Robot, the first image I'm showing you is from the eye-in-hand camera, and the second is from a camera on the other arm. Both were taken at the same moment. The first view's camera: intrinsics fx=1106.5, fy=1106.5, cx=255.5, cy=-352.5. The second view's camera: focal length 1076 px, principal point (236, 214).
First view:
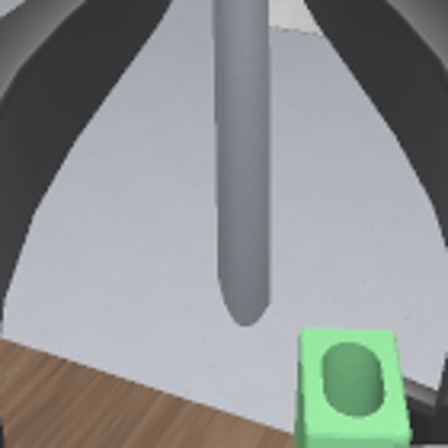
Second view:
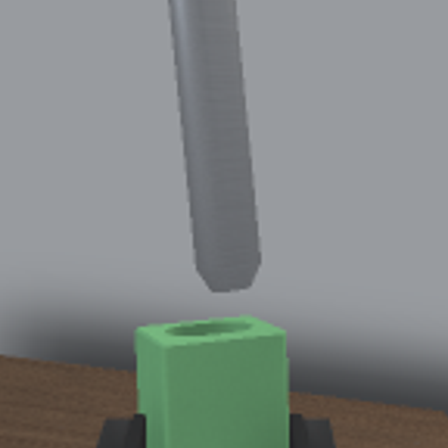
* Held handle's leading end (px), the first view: (244, 308)
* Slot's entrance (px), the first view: (352, 378)
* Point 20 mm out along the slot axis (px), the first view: (360, 261)
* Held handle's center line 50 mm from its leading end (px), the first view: (240, 26)
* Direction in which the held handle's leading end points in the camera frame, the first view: [0.01, 0.97, 0.24]
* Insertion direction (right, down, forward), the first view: [-0.04, 0.98, 0.19]
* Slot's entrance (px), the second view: (209, 328)
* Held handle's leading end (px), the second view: (231, 289)
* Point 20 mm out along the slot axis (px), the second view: (203, 195)
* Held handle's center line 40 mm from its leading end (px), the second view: (207, 48)
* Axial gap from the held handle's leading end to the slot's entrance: 3 mm
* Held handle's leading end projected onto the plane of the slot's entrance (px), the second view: (231, 306)
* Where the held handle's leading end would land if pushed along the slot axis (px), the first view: (243, 324)
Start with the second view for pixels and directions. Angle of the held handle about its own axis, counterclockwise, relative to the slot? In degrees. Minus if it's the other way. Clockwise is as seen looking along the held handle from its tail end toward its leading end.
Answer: +13.0
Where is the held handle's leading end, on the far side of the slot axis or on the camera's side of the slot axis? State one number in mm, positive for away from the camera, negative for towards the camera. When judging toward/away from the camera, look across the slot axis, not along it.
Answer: +19
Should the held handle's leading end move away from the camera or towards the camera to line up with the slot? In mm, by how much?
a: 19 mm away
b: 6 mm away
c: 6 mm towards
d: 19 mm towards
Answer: d
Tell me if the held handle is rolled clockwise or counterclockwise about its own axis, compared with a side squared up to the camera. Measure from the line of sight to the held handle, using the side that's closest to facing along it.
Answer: Counterclockwise
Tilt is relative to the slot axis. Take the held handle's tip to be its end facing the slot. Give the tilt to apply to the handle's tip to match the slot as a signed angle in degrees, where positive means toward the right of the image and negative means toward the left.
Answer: -3.6°
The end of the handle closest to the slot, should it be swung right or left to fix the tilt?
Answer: It should be swung left.
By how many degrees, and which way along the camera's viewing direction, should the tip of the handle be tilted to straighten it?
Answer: 1.6° away from the camera
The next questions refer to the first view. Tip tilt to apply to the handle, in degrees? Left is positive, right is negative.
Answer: +2.4°
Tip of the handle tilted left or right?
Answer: Right
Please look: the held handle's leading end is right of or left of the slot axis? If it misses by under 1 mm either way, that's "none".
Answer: Left
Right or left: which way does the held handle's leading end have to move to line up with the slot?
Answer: Right
